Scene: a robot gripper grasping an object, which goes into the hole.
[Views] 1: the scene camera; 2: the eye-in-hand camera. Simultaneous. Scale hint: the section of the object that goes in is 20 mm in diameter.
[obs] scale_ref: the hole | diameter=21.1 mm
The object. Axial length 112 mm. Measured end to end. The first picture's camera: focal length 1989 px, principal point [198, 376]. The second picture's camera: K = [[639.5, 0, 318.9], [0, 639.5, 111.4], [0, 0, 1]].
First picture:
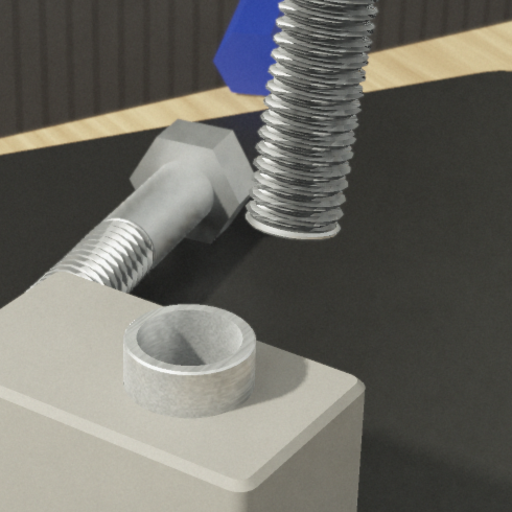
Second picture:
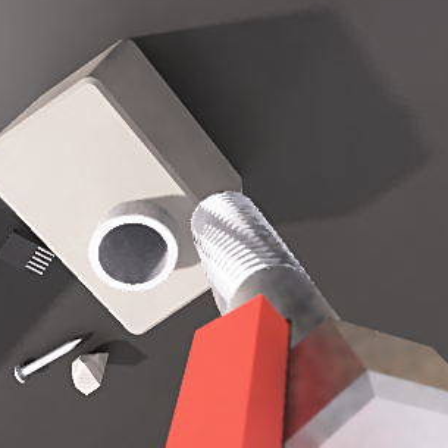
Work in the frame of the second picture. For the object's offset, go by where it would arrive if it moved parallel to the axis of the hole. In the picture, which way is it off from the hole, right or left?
right

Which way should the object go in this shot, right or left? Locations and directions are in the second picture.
It should go left.

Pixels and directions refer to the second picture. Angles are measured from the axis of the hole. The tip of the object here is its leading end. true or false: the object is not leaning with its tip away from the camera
false

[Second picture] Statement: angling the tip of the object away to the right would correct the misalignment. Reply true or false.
true

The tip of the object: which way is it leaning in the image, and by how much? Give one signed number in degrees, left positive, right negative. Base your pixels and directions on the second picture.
9°

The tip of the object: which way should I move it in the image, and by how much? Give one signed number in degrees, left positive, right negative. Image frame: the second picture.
-9°

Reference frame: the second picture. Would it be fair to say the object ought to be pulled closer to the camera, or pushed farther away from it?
pushed

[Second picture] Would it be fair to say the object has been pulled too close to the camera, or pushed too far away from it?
pulled

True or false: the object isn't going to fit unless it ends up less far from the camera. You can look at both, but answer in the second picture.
False
